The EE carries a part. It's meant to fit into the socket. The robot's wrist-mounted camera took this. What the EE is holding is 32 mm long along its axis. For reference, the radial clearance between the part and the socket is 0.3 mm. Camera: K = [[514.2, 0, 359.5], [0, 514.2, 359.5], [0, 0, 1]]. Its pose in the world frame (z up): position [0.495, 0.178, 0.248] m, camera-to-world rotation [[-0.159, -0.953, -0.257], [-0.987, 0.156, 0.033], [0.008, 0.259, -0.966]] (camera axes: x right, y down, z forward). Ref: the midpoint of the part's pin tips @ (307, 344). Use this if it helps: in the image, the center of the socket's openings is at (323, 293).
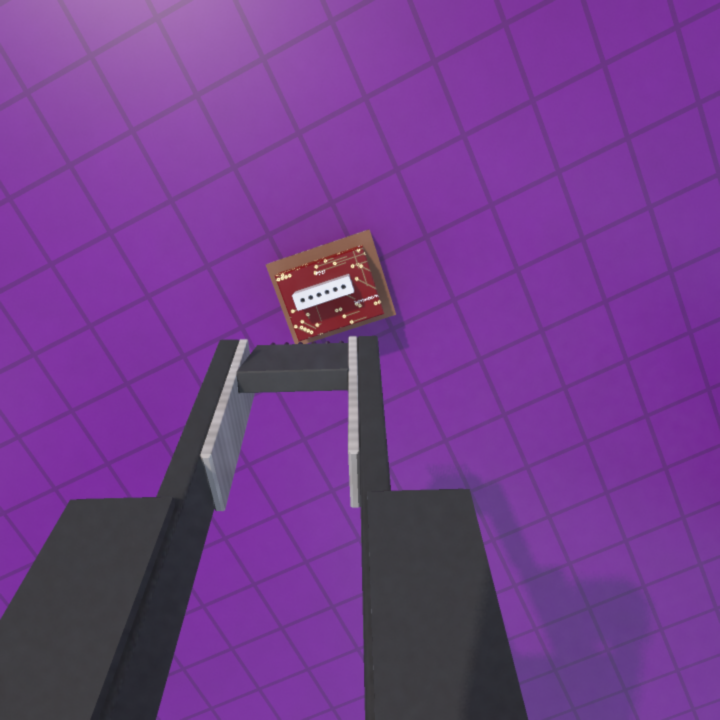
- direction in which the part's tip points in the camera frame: [-0.01, -0.26, 0.97]

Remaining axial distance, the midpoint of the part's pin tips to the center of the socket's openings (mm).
Hard to tell from nearly end-on: roughly 75 to 97 mm. A look from the side would settle it.
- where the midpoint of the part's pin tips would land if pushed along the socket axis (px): (325, 299)
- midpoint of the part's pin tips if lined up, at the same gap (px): (304, 335)

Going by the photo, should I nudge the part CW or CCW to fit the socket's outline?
Nudge it 17° CCW.

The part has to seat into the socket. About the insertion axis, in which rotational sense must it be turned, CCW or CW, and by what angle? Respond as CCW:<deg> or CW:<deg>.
CCW:17

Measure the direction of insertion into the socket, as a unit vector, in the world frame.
[0.00, 0.00, -1.00]

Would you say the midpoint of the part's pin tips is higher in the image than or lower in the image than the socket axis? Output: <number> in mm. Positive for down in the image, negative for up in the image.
2.3

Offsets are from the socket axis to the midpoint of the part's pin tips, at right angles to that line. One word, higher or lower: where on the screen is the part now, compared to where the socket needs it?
lower

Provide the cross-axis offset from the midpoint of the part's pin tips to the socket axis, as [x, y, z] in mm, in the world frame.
[2.4, 0.4, 0.0]

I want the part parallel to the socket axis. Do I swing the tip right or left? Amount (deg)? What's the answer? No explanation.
0°

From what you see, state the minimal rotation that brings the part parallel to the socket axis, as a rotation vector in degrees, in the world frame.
[0, 0, 0]
